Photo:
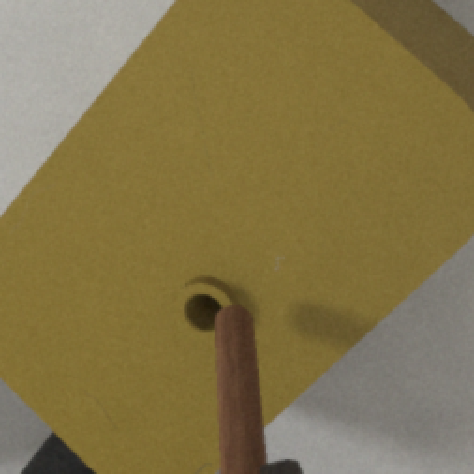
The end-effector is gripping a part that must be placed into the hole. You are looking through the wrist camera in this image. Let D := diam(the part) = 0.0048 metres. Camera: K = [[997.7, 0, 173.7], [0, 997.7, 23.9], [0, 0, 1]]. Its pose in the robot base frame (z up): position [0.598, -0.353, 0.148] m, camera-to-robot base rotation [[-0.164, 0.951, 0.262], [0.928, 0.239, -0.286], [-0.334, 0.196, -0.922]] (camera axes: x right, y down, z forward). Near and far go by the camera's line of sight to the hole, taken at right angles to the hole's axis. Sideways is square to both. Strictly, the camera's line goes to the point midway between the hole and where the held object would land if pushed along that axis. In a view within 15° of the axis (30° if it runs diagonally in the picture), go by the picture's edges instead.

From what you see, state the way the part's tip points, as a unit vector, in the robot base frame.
[-0.05, -0.33, -0.94]
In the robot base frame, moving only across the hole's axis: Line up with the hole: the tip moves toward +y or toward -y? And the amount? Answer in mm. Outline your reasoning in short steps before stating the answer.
Move to the right ≈ -3.6 mm, along [0.31, 0.95, 0.00]
Move further from the camera ≈ 4.0 mm, along [0.95, -0.31, 0.00]
y: -3.6 × 0.95 + 4.0 × -0.31 = -4.7 mm
Answer: 4.7 mm -y
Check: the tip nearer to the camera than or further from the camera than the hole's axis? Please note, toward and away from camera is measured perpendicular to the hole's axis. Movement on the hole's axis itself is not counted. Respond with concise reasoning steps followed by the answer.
Tip at [234, 320], hole at [204, 313]
Gap along the axis ≈ 3.7 mm
Pushed straight in, it lands at [242, 306]
Its miss has a component of 26.8 px nearer to the camera
Scale that way ≈ 6.75 px/mm
Offset = 26.8 / 6.75 = 4.0 mm
Answer: Nearer
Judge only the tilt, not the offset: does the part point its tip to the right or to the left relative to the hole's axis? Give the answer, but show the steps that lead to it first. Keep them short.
Tip at [234, 320]
20 mm back along its center line: [241, 433]
If it were straight, that would be at [181, 409]
The difference has a component of 64.5 px to the right
At about 9.79 px/mm, that's 64.5 / 9.79 = 6.6 mm
Its back end leans asin(6.6 / 20) = 19° that way, so its tip points to the left
Answer: Left
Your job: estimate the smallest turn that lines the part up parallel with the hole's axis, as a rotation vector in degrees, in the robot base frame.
[19, -3, 0]
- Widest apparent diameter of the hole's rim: 41 px
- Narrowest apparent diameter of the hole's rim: 34 px
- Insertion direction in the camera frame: [0.33, -0.20, 0.92]
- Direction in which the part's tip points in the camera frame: [0.02, -0.31, 0.95]
